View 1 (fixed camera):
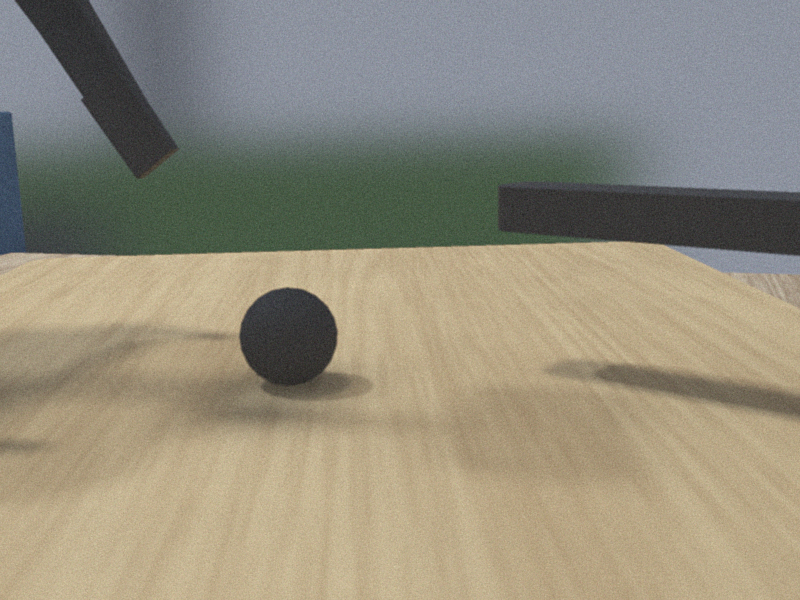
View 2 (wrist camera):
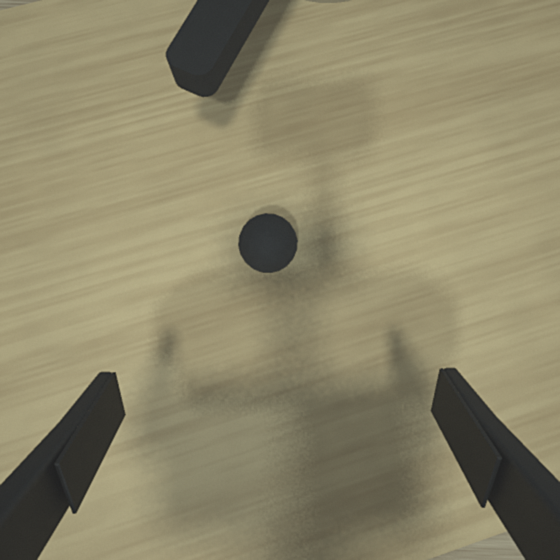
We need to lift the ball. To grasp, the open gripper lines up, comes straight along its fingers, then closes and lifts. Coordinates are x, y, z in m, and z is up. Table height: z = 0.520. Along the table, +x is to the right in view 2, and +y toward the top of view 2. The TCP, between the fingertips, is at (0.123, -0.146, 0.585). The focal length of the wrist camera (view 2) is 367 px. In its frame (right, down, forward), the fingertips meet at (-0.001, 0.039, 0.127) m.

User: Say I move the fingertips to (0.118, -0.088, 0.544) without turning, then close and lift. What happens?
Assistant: It slips out of the fingers as they lift.

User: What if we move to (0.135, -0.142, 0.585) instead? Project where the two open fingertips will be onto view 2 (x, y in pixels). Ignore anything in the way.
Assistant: (156, 381) and (467, 377)

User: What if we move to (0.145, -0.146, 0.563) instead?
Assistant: (197, 387) and (464, 384)

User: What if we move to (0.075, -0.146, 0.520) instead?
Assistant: (81, 379) and (289, 376)

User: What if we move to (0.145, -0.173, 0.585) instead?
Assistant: (180, 478) and (506, 474)

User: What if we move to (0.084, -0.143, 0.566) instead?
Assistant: (42, 381) and (315, 377)

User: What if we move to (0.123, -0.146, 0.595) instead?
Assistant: (108, 397) and (447, 393)

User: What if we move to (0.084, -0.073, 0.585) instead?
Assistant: (35, 192) and (318, 190)
